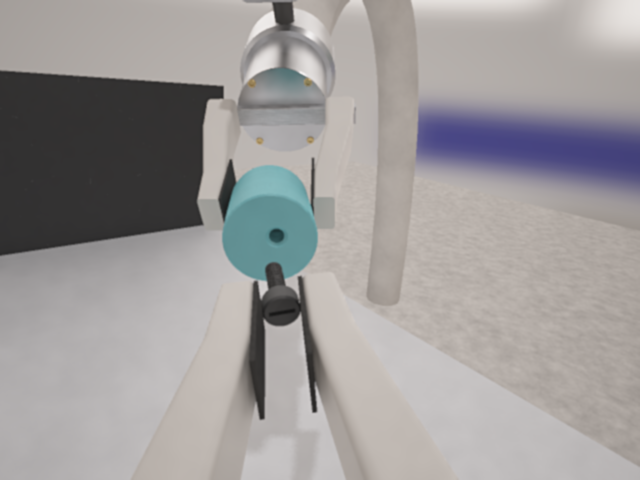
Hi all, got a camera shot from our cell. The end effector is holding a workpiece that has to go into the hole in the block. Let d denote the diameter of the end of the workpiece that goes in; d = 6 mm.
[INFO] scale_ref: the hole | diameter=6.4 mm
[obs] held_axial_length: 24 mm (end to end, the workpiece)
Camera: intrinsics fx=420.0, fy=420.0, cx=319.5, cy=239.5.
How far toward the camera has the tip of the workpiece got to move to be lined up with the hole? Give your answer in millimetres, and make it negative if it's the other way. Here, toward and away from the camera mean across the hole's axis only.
0
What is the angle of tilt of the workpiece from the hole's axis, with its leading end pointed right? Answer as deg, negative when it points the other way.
-5.3
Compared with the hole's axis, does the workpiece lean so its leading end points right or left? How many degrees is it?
5.3 degrees left
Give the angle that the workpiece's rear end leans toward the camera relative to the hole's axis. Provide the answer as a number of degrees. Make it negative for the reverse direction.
-4.7
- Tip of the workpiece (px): (273, 268)
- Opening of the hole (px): (276, 237)
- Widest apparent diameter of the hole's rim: 16 px
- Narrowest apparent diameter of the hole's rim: 14 px
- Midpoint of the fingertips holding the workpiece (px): (281, 304)
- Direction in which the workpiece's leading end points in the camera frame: [-0.20, -0.46, 0.86]
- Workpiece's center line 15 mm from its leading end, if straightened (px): (273, 291)
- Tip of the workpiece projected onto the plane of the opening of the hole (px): (272, 236)
